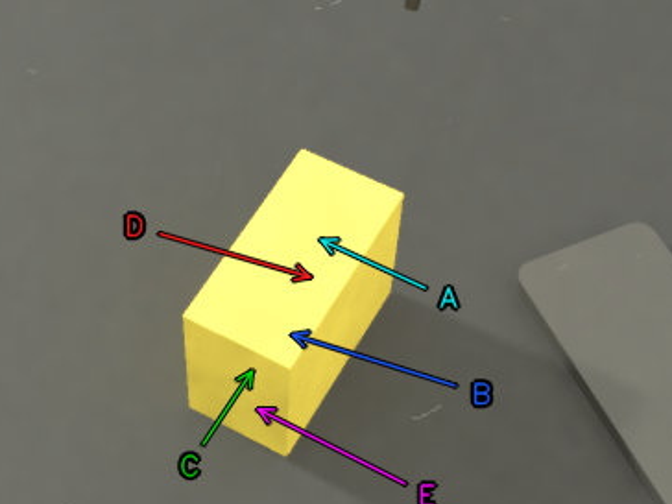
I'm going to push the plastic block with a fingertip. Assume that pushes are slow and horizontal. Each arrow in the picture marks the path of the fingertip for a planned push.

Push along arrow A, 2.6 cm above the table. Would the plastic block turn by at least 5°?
Yes

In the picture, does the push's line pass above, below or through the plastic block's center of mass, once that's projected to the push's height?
Above it

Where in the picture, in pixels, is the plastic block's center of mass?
(294, 302)

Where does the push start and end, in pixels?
From (425, 288) to (321, 240)
